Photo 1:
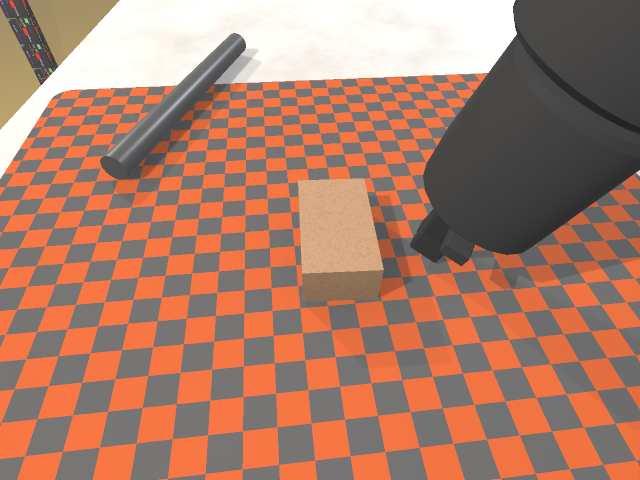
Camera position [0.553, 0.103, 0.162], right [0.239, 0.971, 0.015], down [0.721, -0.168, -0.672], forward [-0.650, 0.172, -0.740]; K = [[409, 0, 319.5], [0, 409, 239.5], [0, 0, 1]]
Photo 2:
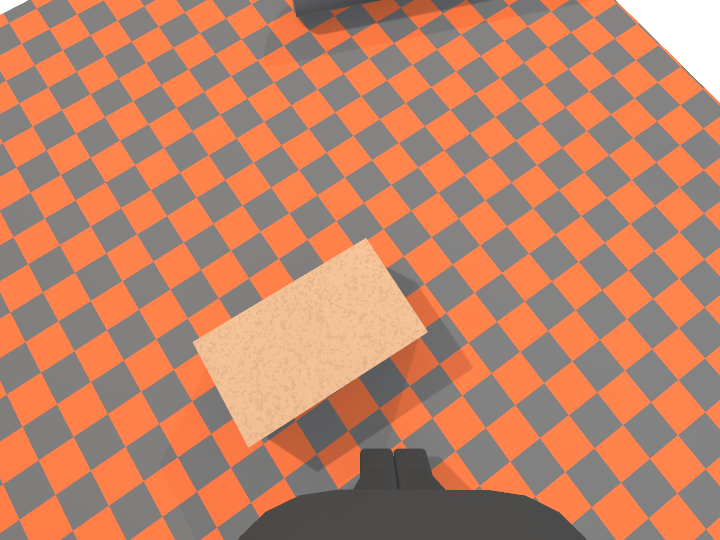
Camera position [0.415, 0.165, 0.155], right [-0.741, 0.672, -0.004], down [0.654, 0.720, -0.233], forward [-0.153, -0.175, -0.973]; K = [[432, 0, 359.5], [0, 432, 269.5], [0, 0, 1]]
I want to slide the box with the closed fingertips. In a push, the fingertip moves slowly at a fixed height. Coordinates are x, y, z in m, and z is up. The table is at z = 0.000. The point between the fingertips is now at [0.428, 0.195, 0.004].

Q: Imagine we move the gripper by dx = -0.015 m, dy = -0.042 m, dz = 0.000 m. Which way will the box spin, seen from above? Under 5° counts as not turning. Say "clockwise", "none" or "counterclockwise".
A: counterclockwise
